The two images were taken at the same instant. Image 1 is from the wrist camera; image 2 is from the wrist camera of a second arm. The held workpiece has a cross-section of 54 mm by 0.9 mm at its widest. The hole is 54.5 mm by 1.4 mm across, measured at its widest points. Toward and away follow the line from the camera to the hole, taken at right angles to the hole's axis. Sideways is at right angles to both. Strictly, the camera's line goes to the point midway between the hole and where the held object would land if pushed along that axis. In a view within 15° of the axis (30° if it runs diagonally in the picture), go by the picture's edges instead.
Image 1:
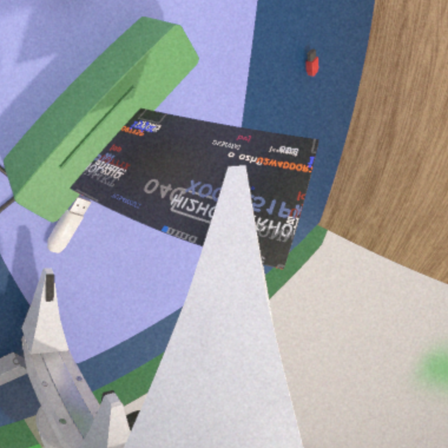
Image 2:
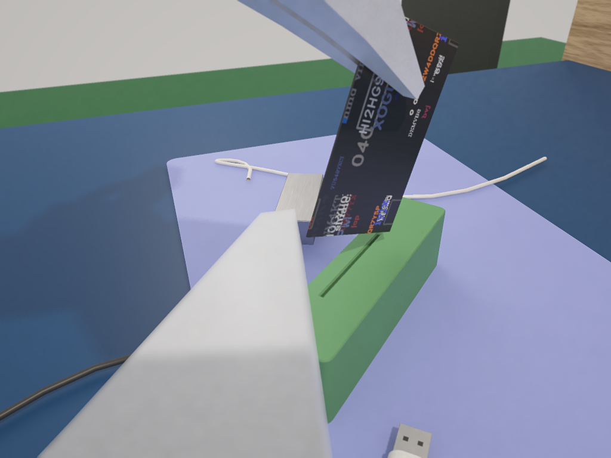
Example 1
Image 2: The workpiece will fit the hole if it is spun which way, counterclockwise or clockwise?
counterclockwise

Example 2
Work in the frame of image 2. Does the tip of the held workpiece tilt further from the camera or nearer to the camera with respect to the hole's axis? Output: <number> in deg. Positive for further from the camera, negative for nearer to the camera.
-14.3

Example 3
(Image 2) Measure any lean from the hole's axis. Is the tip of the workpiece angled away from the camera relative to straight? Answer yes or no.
no

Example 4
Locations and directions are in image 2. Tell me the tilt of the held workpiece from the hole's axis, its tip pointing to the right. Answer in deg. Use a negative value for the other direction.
-15.6

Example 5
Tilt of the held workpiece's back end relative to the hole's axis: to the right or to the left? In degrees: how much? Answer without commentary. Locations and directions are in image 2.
right, 15.6°

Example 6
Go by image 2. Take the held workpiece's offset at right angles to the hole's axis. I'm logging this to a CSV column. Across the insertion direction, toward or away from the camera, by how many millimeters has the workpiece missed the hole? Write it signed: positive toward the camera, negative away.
1.8
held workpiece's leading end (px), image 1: (107, 144)
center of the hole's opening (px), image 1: (96, 127)
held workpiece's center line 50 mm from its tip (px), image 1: (207, 174)
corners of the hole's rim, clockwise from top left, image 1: (131, 88), (132, 89), (62, 166), (60, 165)
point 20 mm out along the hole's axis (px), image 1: (114, 145)
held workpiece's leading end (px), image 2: (351, 234)
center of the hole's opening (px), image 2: (352, 261)
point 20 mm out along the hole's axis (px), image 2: (354, 224)
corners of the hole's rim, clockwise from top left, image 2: (377, 234), (379, 234), (324, 294), (321, 293)
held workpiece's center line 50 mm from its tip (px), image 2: (390, 120)
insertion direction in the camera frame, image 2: [0.02, 0.84, 0.54]
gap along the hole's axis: 16.1 mm
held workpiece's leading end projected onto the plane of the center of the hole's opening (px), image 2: (350, 264)
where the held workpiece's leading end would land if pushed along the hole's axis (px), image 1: (93, 130)

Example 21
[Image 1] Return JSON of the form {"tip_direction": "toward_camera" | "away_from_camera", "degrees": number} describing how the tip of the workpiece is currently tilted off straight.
{"tip_direction": "toward_camera", "degrees": 7.0}
